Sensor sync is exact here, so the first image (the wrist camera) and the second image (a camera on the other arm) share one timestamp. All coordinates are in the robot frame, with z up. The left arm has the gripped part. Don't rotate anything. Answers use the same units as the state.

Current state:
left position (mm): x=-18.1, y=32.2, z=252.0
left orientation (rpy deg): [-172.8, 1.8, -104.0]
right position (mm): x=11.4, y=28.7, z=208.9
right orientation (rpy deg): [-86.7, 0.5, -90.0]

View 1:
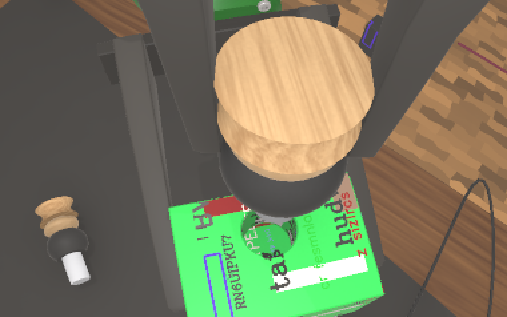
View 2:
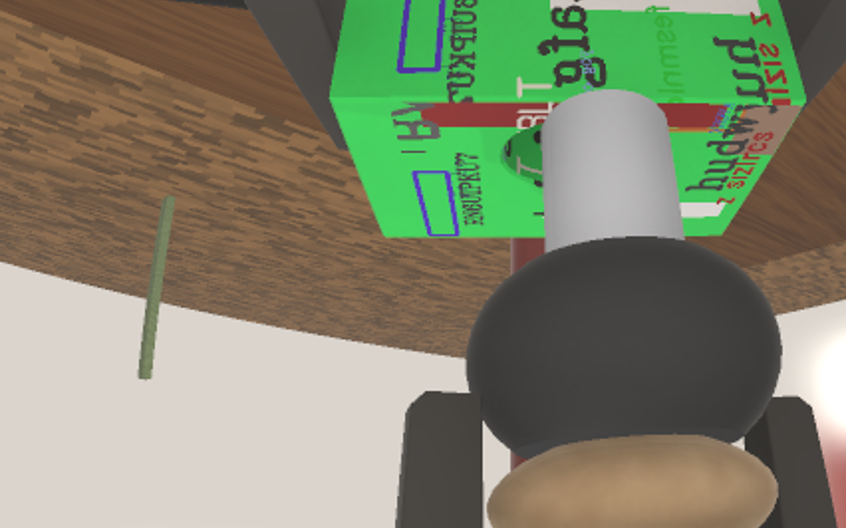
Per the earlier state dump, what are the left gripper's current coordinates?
x=-18.1, y=32.2, z=252.0
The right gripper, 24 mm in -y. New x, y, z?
x=11.4, y=4.7, z=208.9
